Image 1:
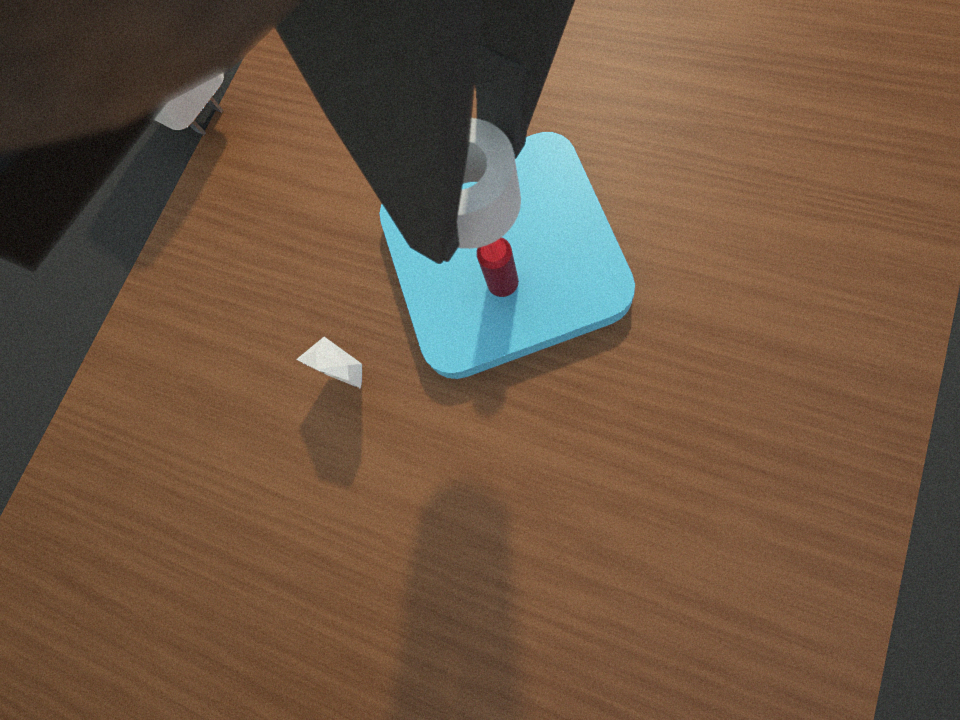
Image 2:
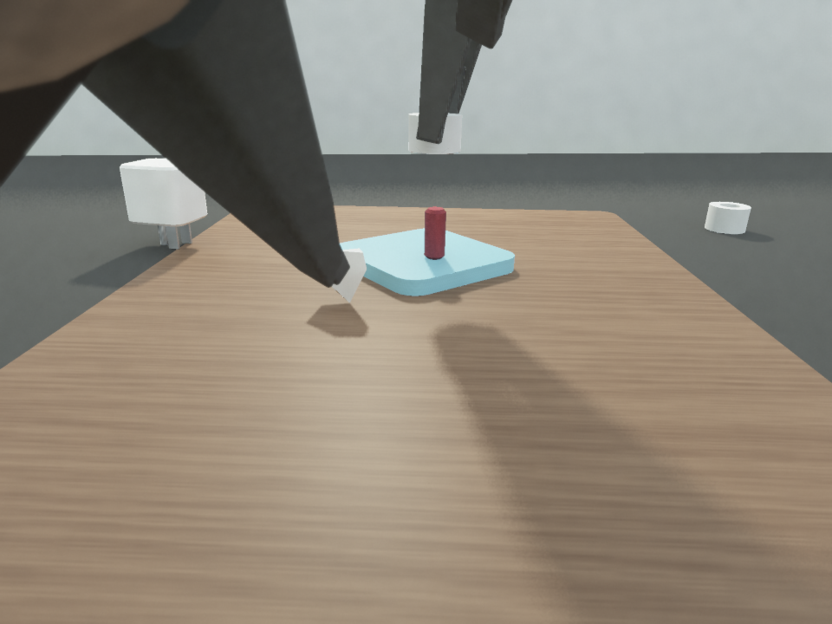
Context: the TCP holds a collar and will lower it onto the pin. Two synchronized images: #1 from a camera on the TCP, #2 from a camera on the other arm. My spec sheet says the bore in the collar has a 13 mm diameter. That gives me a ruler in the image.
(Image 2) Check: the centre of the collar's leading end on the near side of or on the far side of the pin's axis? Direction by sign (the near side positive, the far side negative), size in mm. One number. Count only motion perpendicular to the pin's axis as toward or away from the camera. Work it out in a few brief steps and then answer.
Image 2: lower end at [434, 151], pin at [435, 208]
Image 1: lower end at [471, 204], pin at [493, 250]
Let g be the gap along the axis, d the offset away from image 2's camera, and s the offset to the right in image 2
s ≈ -1.4 mm
In image 2 it looks 27.6 mm out along the axis: 0.98 g + 0.21 d = 27.6
In image 1 it looks 12.8 mm out along the axis: 0.46 g + 0.73 d - 0.51 s = 12.8
Solving: g = 28.5 mm, d = -1.4 mm
Final answer: 1.4
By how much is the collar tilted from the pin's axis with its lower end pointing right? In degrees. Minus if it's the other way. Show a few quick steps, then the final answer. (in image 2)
Lower end at [434, 151]
10 mm back along its center line: [435, 129]
If it were straight, that would be at [435, 129]
The difference has a component of 0.0 px left
At about 2.08 px/mm, that's 0.0 / 2.08 = 0.0 mm
Its upper end leans asin(0.0 / 10) = 0° that way
Final answer: 0
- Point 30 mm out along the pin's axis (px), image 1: [477, 196]
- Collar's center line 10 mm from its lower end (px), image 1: [464, 182]
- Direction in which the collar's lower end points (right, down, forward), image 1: [0.15, 0.27, 0.95]
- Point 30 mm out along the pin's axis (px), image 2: [437, 147]
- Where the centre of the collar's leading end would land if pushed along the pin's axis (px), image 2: [433, 209]
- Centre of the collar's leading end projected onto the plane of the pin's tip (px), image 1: [487, 253]
